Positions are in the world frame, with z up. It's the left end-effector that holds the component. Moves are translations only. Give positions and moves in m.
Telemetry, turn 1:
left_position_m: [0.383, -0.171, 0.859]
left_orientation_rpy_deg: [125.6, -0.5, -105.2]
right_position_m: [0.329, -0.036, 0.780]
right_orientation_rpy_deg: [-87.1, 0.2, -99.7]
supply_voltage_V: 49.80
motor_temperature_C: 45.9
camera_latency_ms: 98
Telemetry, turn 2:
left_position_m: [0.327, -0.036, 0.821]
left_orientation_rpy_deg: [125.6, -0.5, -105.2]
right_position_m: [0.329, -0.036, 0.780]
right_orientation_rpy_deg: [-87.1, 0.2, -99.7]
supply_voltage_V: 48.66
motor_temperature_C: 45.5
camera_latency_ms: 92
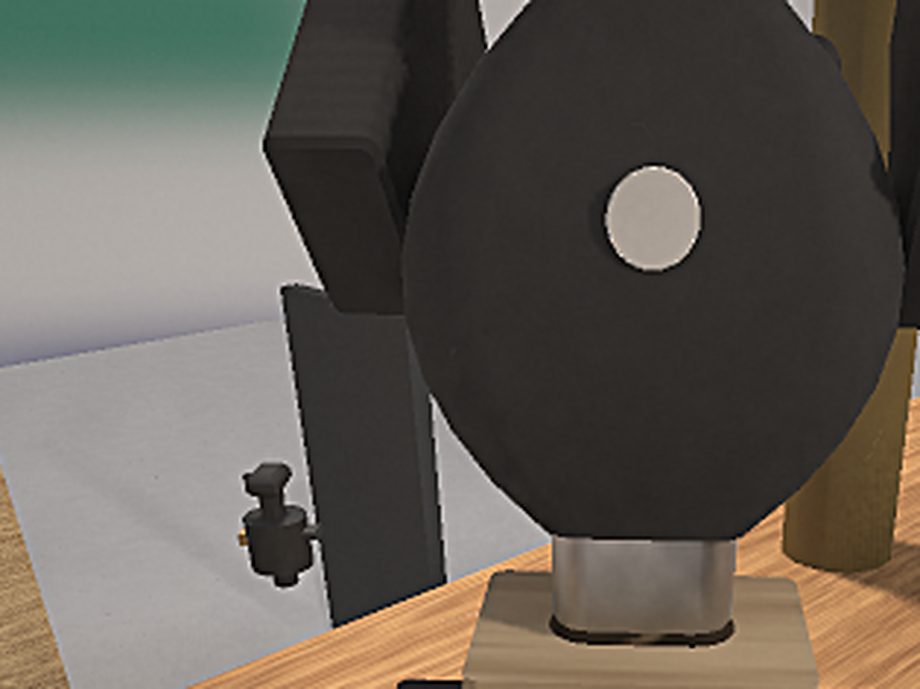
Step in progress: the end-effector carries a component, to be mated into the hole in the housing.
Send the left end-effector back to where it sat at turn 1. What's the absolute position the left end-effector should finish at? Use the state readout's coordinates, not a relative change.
[0.383, -0.171, 0.859]
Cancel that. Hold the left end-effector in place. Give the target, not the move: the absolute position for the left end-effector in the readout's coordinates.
[0.327, -0.036, 0.821]
